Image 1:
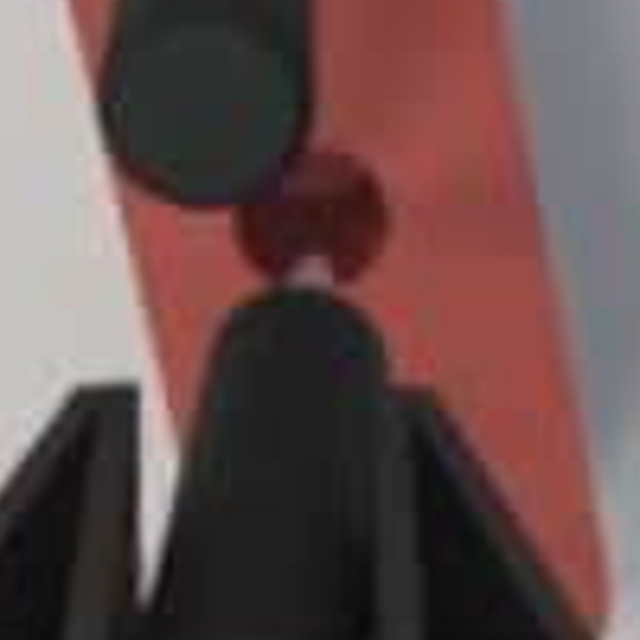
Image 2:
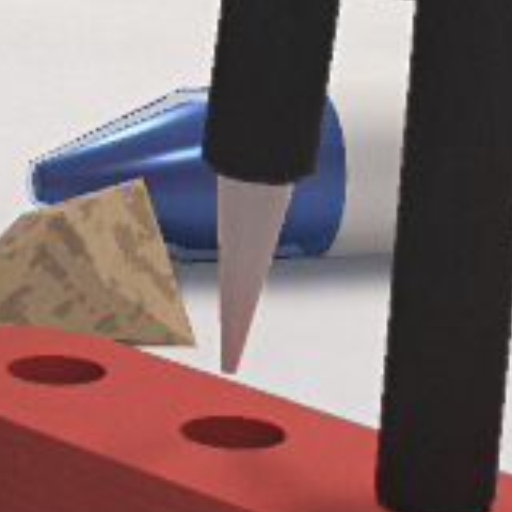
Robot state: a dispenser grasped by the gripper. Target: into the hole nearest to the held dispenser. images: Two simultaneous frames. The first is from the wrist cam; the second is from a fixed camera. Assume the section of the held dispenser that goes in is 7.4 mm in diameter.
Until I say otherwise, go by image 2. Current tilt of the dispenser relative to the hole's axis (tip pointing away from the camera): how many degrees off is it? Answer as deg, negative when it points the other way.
1
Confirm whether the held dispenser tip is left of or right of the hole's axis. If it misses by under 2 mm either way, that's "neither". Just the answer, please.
neither
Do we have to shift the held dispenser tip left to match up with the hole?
no
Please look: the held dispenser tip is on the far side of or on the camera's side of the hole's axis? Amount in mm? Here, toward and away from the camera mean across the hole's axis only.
0.6 mm to the far side
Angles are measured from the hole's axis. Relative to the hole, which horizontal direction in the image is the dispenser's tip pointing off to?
Left
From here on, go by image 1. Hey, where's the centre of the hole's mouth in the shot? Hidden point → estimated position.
(310, 220)
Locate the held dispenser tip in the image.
(315, 265)
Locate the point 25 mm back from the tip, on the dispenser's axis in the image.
(293, 397)
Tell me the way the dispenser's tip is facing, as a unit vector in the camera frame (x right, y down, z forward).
[0.05, -0.37, 0.93]
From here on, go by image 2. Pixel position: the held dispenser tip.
(228, 371)
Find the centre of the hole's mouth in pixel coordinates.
(232, 432)
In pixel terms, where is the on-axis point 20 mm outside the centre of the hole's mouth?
(246, 229)
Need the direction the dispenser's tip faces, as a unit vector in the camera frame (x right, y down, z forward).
[-0.08, 0.93, 0.35]
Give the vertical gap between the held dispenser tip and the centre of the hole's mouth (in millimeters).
5.9
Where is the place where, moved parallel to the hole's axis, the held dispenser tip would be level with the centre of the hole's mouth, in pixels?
(224, 430)
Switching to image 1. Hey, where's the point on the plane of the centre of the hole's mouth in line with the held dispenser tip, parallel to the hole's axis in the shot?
(315, 234)
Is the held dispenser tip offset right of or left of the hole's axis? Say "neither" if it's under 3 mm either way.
neither
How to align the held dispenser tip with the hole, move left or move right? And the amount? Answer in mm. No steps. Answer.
0.3 mm left
